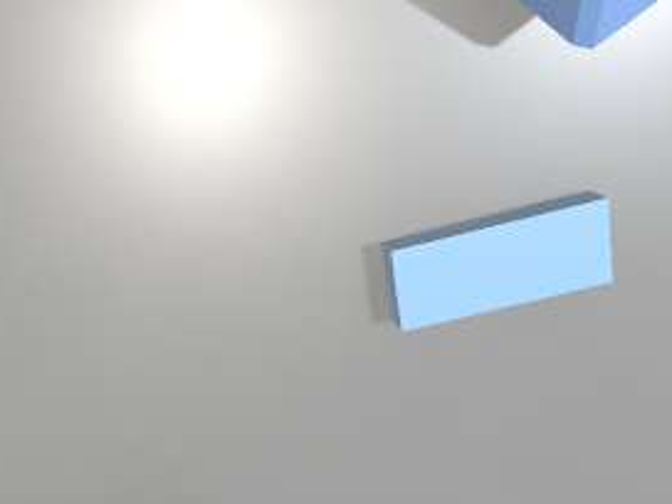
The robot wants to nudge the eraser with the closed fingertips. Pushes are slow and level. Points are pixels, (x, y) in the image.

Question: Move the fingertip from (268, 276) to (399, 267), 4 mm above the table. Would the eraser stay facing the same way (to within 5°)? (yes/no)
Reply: yes
